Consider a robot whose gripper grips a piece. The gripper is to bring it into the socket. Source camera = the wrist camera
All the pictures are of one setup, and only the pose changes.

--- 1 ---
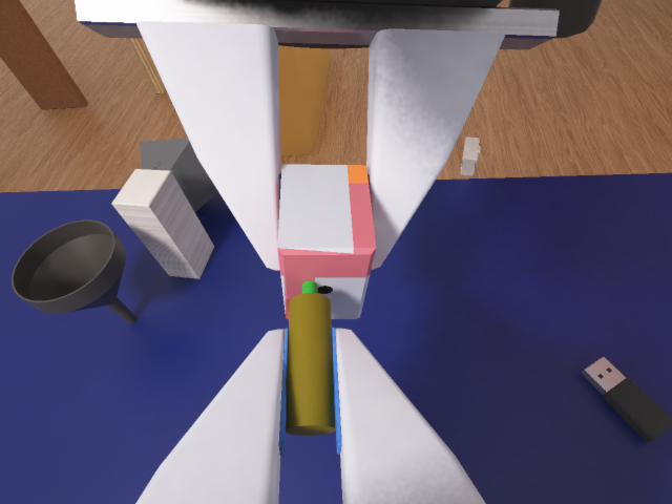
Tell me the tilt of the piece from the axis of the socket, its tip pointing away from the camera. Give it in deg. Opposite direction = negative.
0
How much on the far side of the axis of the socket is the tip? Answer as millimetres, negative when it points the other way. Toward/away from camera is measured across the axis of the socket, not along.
-3
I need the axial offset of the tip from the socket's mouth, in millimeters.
0

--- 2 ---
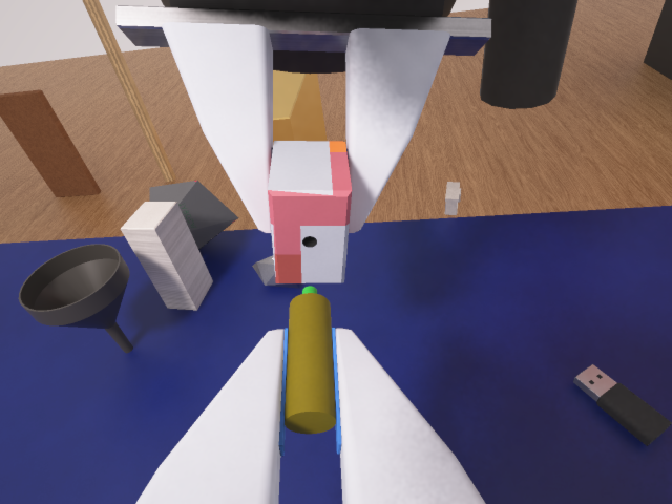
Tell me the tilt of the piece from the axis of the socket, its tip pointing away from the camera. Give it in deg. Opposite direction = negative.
0
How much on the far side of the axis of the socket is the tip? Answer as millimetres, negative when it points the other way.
0
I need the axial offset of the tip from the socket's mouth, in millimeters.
17

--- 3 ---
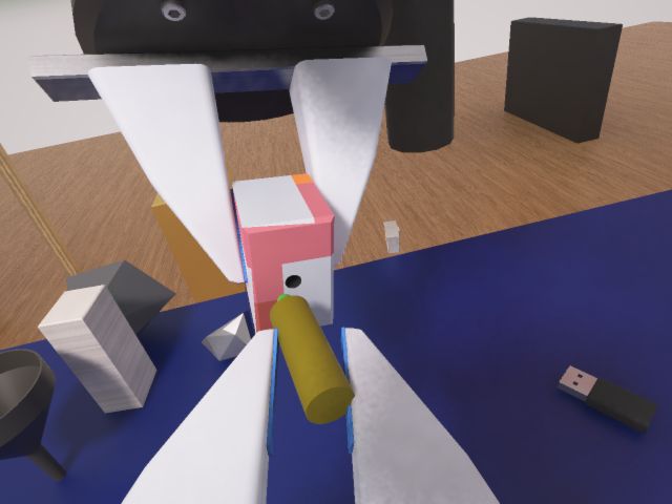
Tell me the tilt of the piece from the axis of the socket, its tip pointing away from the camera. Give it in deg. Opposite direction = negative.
0
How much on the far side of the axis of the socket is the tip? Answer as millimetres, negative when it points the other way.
3
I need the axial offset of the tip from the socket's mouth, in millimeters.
2

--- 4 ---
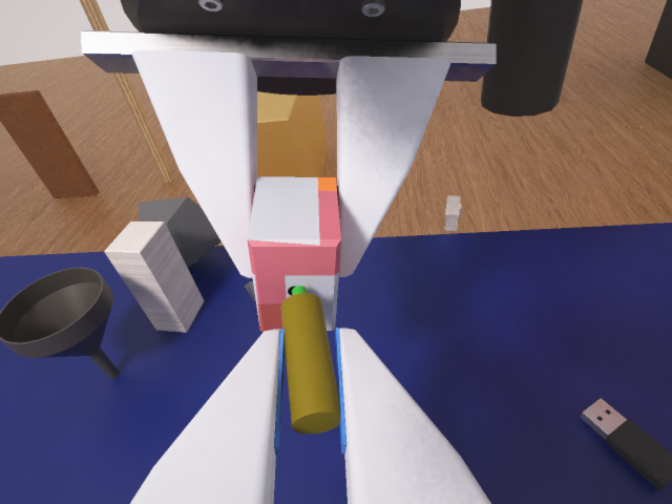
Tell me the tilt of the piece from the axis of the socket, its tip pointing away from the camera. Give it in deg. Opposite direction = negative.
-1
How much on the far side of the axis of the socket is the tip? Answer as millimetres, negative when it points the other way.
-3
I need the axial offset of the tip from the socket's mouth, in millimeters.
2

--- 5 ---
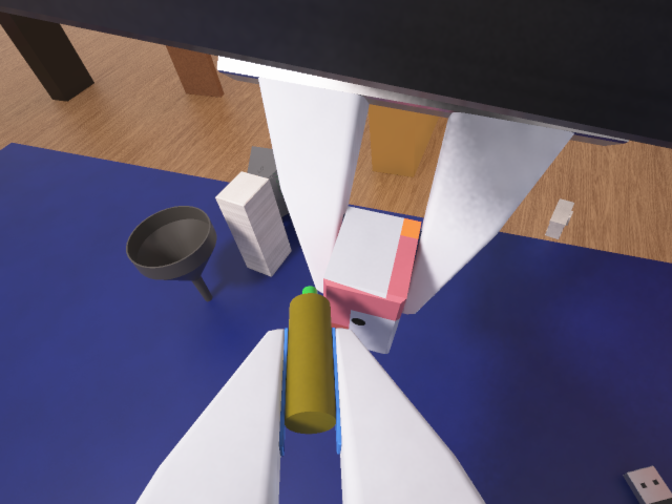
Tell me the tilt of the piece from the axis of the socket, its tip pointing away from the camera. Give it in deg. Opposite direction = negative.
13
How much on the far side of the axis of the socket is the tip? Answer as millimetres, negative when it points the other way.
-15
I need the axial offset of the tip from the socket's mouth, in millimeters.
3

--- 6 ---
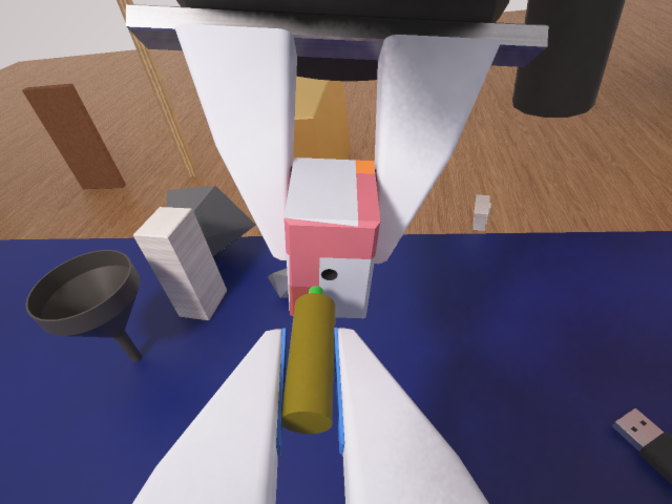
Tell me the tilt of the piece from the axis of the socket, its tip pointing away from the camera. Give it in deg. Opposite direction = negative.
0
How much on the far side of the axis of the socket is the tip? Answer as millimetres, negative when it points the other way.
3
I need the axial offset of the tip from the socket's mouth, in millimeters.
3

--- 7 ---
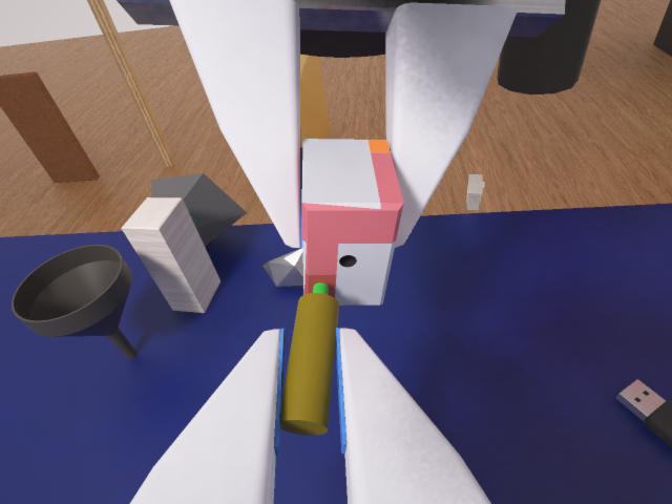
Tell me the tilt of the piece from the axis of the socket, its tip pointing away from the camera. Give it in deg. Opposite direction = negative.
-5
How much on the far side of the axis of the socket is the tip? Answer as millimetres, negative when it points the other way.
6
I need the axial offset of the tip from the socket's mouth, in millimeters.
2

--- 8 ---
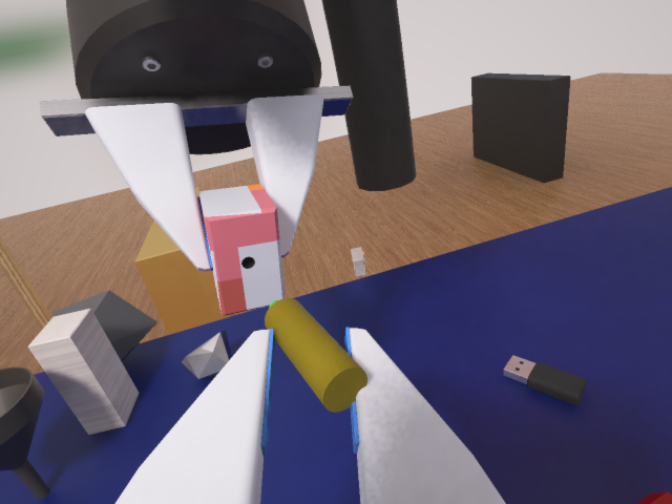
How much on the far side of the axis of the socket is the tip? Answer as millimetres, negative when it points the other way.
-2
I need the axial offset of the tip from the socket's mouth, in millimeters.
29
